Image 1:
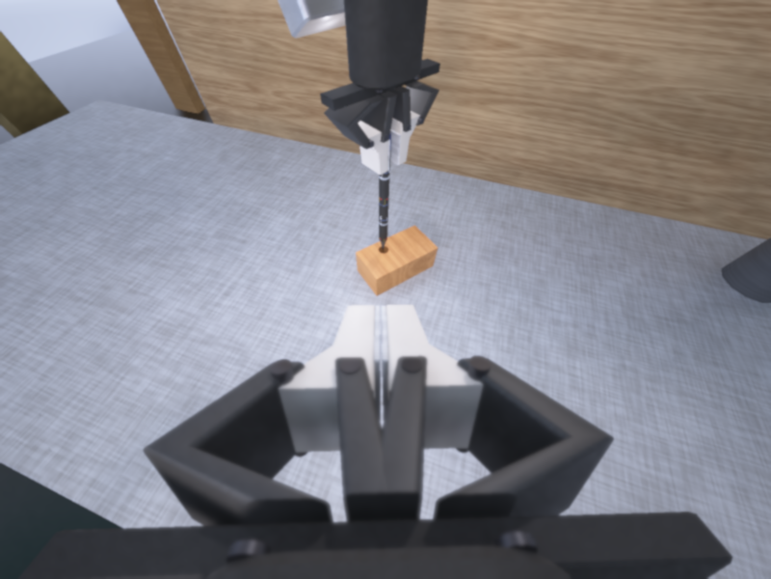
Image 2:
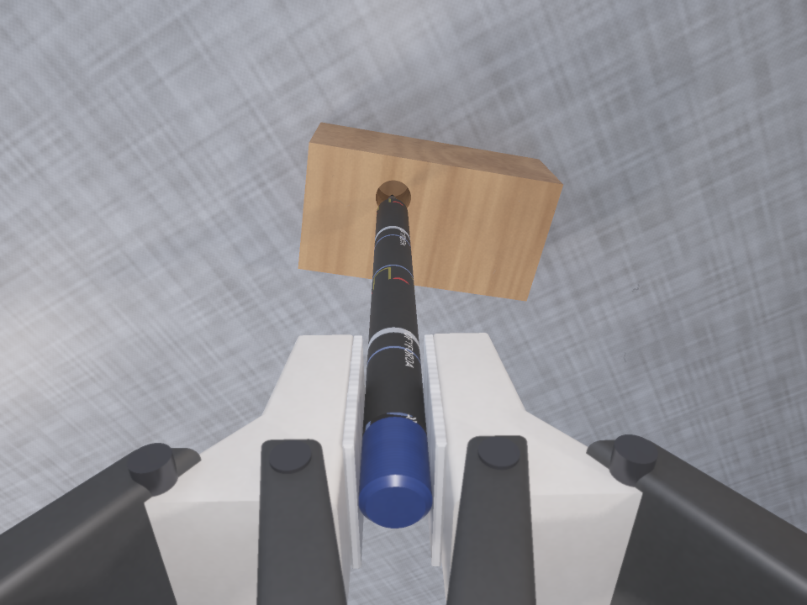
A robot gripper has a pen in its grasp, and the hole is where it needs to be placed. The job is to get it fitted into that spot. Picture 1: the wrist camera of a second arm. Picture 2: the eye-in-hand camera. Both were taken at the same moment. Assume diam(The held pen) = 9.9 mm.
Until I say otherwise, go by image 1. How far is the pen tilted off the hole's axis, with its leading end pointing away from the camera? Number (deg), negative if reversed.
0.0
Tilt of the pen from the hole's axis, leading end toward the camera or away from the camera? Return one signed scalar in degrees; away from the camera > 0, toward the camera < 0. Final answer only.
0.0
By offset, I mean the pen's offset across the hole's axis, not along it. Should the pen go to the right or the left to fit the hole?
It should go to the right.
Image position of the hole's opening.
(383, 249)
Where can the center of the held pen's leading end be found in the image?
(382, 249)
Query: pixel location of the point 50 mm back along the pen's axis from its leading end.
(383, 216)
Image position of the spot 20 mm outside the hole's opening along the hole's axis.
(383, 237)
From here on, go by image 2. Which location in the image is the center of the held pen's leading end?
(392, 196)
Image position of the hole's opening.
(393, 197)
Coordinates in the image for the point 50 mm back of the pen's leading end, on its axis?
(392, 254)
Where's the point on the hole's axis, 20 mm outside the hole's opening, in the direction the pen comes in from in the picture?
(393, 217)
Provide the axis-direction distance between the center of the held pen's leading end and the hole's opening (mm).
0.2 mm
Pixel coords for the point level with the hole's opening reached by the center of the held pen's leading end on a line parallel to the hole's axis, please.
(392, 195)
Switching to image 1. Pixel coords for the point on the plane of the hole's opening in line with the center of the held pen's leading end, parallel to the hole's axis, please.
(382, 249)
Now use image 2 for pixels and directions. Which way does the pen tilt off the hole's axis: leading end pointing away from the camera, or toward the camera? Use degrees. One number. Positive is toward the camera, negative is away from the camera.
0.0
